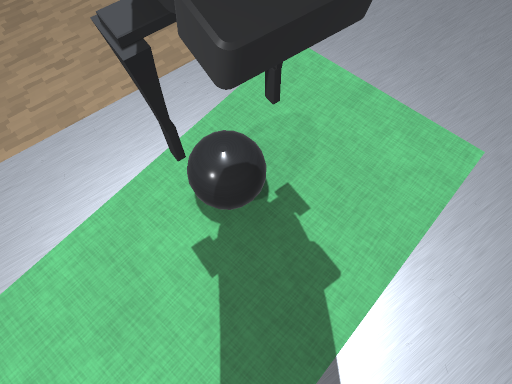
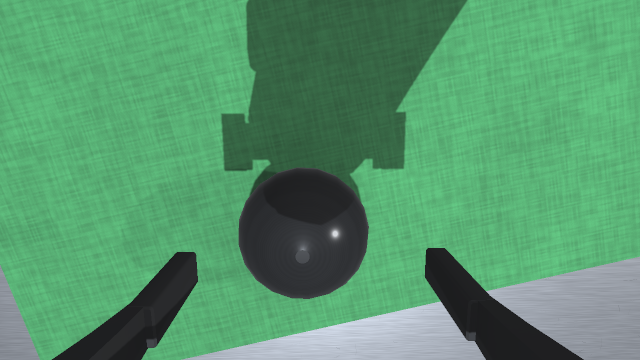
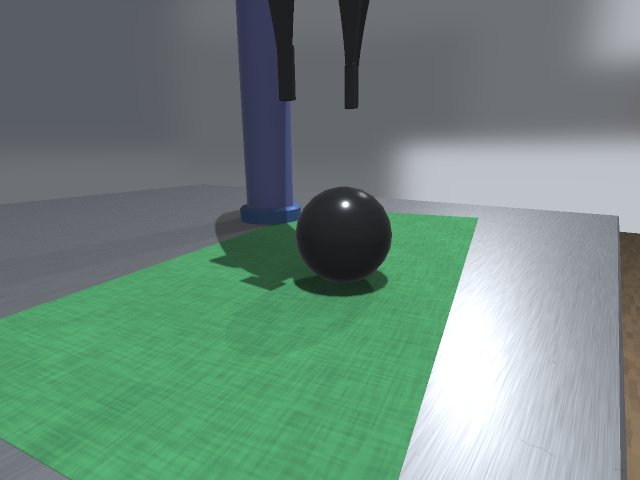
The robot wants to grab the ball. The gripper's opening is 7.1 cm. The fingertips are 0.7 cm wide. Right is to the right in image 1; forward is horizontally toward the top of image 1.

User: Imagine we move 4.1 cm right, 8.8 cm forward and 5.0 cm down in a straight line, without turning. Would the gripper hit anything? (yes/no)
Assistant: no
